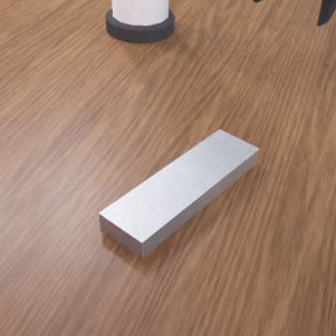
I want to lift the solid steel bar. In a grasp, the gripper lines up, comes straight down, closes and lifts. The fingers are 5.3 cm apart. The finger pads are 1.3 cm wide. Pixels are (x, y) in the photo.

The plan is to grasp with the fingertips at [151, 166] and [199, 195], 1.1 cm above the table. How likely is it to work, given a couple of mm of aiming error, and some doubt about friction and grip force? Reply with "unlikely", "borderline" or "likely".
unlikely
